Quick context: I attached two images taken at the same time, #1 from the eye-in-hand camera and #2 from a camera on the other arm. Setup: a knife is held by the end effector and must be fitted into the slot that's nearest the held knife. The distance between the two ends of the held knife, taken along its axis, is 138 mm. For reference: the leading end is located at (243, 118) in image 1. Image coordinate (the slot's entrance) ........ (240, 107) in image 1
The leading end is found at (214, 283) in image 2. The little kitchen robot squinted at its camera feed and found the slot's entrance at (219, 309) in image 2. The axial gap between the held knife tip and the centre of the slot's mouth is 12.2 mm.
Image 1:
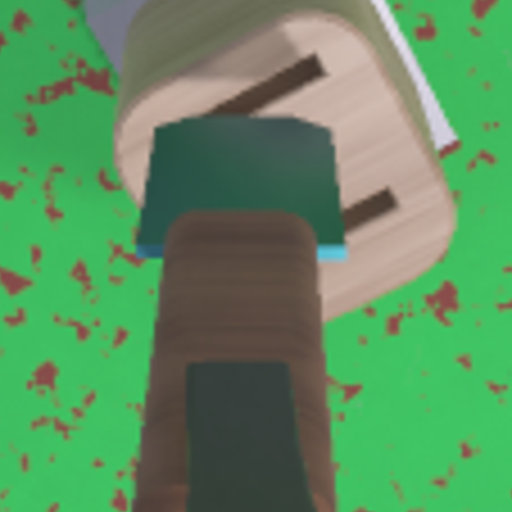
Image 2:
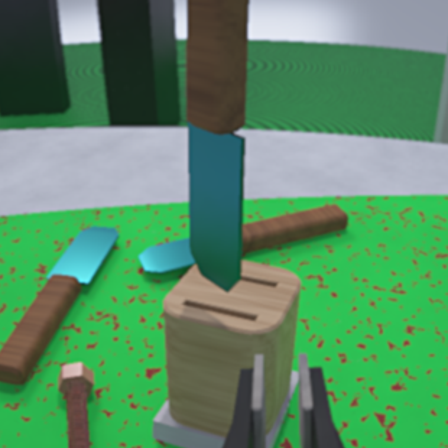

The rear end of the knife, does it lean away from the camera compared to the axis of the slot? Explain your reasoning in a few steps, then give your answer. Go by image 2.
If it were straight, the knife would be seen about 60° from end-on
It's seen about 57° from end-on
Its rear end leans 60 - 57 = 3° toward the camera, so its leading end points away from the camera
=> no
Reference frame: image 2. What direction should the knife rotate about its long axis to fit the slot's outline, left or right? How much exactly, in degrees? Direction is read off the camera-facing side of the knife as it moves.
right, 30°
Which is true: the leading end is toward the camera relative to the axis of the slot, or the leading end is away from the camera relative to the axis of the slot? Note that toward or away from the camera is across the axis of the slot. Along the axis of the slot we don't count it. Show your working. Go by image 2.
Image 2: leading end at (214, 283), slot at (219, 309)
Image 1: leading end at (243, 118), slot at (240, 107)
Let g be the gap along the axis, d the offset away from image 2's camera, and s the offset to the right in image 2
s ≈ -1.9 mm
In image 2 it looks 9.5 mm out along the axis: 0.84 g + 0.54 d = 9.5
In image 1 it looks 0.4 mm across the axis (right is positive): 0.73 d - 0.68 s = 0.4
Solving: g = 12.1 mm, d = -1.2 mm
=> toward
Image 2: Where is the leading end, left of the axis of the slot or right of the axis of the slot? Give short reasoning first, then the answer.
Leading end at (214, 283), slot at (219, 309)
Gap along the axis ≈ 12.2 mm
Pushed straight in, it lands at (214, 311)
Its miss has a component of 5.1 px left
Scale that way ≈ 2.63 px/mm
Offset = 5.1 / 2.63 = 1.9 mm
=> left
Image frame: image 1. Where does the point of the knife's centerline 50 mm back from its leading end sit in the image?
(241, 228)
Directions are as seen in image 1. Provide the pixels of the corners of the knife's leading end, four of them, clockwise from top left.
(194, 114), (292, 116), (292, 122), (194, 120)
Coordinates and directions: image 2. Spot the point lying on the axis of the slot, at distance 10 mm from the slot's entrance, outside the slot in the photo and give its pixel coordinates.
(219, 286)
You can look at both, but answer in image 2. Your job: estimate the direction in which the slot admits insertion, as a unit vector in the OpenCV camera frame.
[-0.05, 0.85, 0.53]
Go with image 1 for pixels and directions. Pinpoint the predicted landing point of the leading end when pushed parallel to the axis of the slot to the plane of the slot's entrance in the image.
(242, 93)
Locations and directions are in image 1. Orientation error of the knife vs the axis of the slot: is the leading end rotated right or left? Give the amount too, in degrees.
right, 1°
